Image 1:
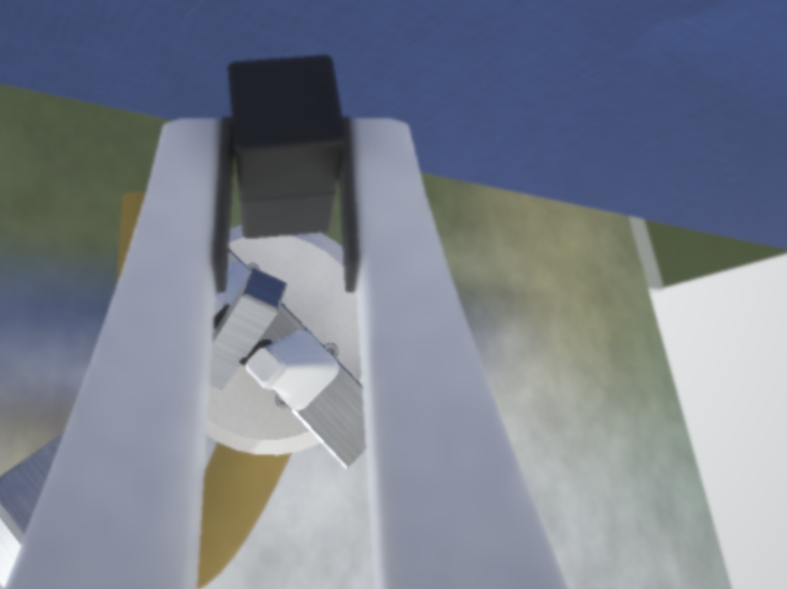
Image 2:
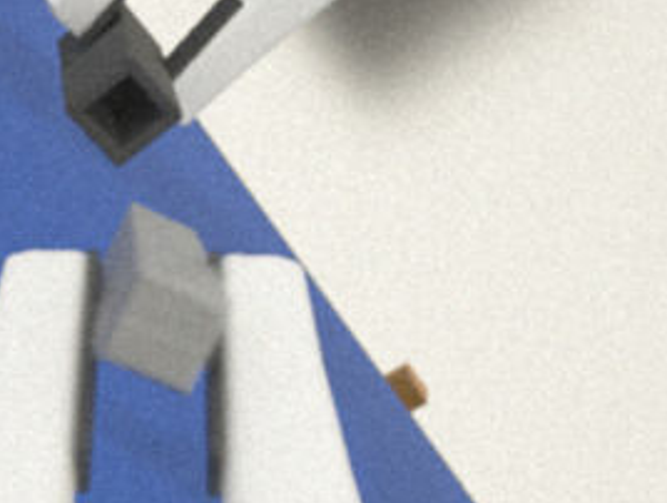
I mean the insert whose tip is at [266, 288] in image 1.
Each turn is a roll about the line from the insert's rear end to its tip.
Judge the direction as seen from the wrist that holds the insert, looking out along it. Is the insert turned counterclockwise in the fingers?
No

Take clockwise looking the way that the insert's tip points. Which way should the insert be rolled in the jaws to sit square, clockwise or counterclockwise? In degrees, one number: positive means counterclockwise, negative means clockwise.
24
